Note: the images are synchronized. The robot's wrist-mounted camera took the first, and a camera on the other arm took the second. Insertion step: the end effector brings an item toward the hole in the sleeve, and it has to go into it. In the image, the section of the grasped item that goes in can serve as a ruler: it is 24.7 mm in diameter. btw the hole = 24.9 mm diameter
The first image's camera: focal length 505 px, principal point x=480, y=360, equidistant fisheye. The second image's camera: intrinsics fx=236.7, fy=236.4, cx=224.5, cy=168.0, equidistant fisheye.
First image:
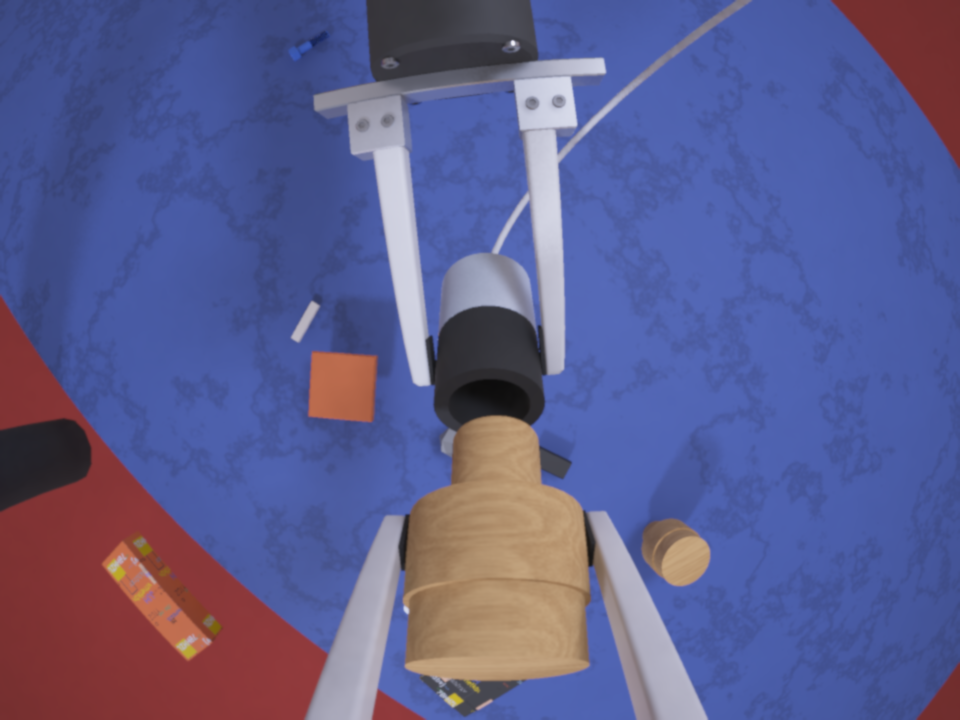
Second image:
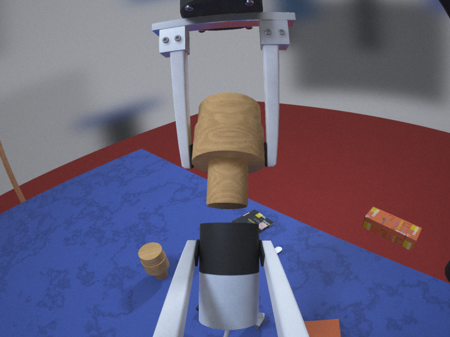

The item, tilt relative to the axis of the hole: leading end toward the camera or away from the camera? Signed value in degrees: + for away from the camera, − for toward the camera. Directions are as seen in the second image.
-1

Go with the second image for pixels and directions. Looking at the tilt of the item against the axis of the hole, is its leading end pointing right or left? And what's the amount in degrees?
Left, 1 deg

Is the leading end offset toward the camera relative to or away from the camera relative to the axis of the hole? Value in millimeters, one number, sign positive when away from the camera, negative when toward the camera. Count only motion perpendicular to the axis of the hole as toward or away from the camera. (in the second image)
1.9

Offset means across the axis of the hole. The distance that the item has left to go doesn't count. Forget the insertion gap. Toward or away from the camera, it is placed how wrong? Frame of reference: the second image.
Too far away from the camera
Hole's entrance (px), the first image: x=489, y=406
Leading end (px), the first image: x=495, y=440
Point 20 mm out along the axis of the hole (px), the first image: x=490, y=462
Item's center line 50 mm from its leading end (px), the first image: x=496, y=609
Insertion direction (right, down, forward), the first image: [-0.01, -0.72, 0.69]
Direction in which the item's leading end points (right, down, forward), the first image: [0.01, -0.73, 0.68]
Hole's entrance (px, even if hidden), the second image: x=229, y=224
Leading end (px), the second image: x=227, y=206
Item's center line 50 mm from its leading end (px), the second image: x=229, y=130
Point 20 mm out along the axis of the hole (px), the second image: x=229, y=191
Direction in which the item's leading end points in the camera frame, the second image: [-0.03, 0.95, -0.32]
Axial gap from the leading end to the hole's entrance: 11.2 mm
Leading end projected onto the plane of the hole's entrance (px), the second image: x=226, y=225
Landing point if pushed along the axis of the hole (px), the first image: x=494, y=409

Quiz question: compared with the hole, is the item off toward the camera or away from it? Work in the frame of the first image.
Away from it
